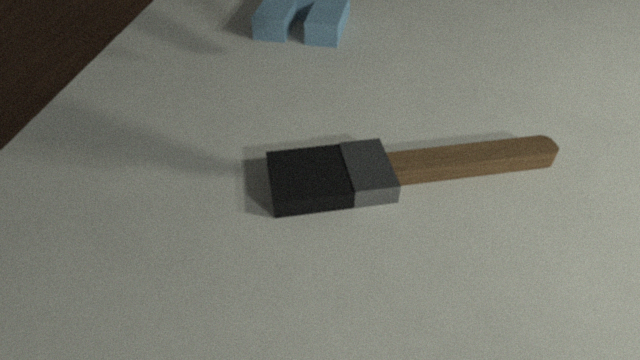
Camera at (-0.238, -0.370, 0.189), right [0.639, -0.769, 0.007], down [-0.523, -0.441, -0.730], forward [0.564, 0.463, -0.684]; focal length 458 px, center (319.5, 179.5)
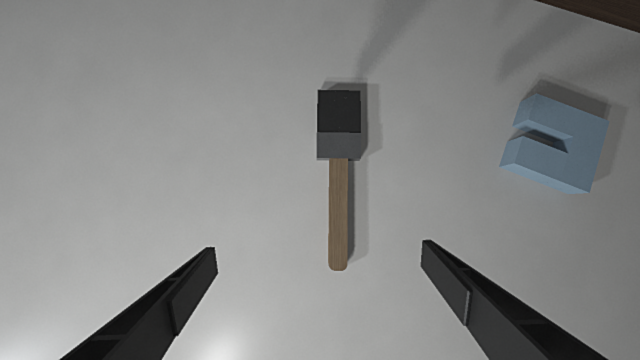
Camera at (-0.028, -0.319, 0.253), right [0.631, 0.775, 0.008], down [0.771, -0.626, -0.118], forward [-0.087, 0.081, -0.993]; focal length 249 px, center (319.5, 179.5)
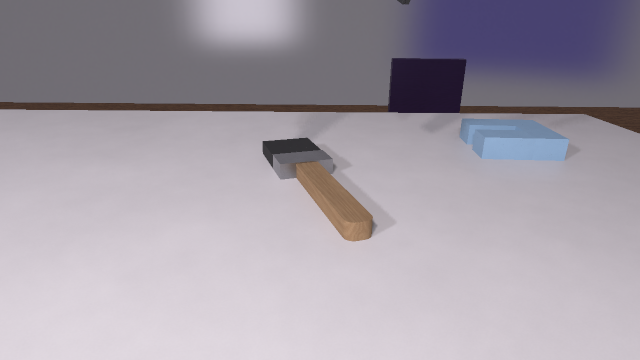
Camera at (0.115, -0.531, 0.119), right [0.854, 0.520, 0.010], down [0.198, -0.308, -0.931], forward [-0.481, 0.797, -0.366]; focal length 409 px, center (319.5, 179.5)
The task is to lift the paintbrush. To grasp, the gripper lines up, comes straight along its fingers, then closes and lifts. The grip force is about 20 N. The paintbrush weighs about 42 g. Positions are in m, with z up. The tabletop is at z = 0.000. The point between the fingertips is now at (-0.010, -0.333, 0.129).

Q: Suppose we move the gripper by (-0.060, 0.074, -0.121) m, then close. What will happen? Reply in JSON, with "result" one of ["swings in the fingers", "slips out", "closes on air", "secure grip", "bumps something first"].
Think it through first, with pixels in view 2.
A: Open fingertips: (289, 140) and (386, 137)
Their height above the table: 0.008 m
Way in: clear.
The fingers overlap it by 0.008 m from their tips.
Width at the pads: 0.044 m
Once gripped, the pads press on it head-on.
Weight: about 42 g
Center of mass: (338, 160)
The pads can hold that.
Answer: {"result": "secure grip"}
